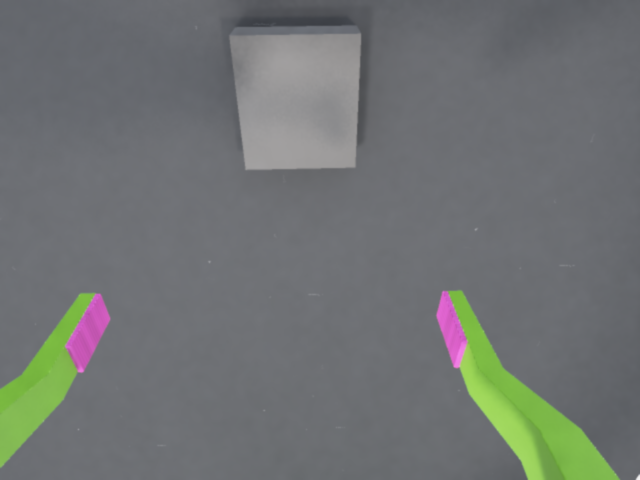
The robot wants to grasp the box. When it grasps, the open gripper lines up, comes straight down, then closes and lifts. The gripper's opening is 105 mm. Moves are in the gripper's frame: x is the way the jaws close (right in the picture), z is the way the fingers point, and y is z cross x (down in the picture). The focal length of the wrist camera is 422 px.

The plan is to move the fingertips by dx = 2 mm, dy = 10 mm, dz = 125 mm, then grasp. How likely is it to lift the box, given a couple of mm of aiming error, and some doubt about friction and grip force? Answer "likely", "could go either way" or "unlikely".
could go either way
